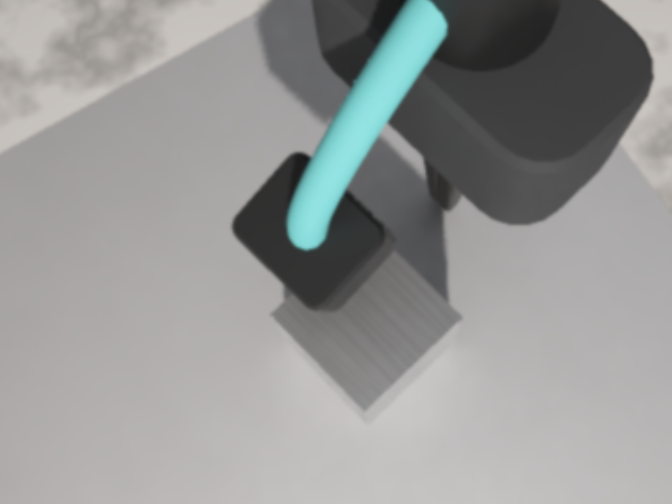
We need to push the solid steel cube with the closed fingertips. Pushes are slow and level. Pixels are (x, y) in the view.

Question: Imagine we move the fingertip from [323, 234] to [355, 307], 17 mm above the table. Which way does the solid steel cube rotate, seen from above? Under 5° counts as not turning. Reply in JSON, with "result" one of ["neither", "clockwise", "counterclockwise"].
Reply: {"result": "neither"}
